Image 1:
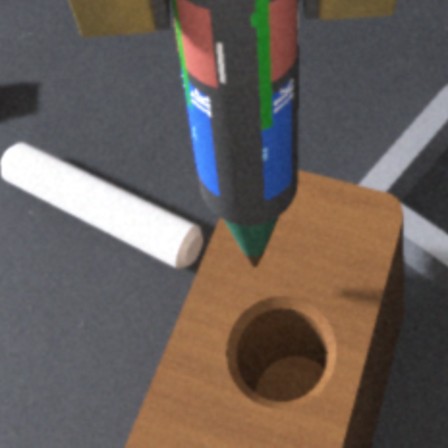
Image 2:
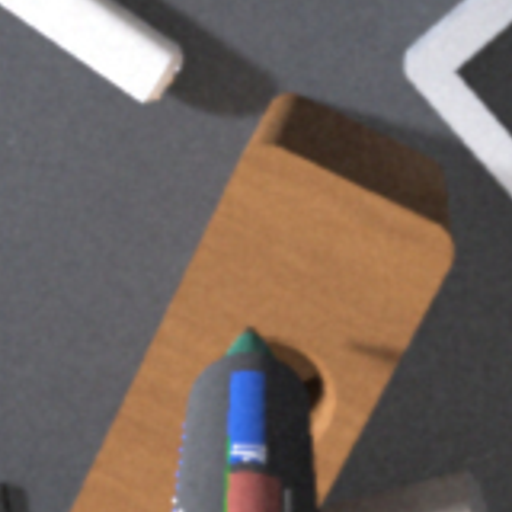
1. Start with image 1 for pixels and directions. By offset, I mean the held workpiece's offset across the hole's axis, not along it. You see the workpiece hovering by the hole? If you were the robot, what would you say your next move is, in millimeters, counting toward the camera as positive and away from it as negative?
+15.1 mm
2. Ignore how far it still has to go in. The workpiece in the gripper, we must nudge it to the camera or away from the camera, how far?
To the camera, 15.1 mm.
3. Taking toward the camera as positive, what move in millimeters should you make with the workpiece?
15.1 mm
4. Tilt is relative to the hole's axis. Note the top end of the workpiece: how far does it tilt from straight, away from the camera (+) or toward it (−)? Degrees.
-1.5°
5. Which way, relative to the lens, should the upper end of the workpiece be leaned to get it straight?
Away from the lens
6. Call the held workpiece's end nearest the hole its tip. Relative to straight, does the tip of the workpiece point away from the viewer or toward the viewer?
away
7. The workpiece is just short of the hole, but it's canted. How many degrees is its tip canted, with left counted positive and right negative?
+5.6°
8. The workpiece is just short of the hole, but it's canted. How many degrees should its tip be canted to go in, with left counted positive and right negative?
-5.6°
